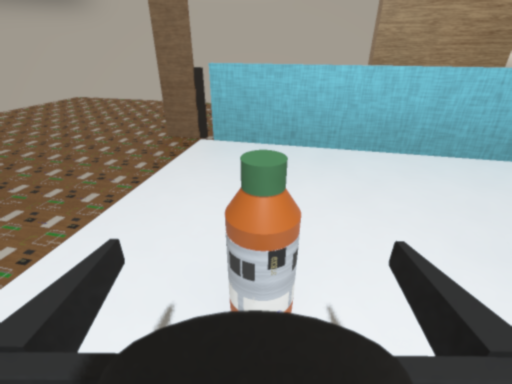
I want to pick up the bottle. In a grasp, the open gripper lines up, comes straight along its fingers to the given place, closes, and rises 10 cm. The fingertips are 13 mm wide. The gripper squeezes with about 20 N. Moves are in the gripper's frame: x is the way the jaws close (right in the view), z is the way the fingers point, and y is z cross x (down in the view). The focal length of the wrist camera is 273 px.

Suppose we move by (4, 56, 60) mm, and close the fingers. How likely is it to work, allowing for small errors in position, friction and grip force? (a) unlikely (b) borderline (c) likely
c
